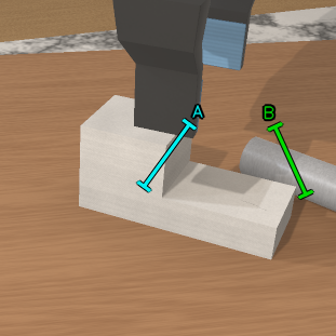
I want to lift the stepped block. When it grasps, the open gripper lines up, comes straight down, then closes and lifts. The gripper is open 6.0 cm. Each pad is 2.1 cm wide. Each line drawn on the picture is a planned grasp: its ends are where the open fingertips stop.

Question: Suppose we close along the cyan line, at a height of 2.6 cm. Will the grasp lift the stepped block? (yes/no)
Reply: yes
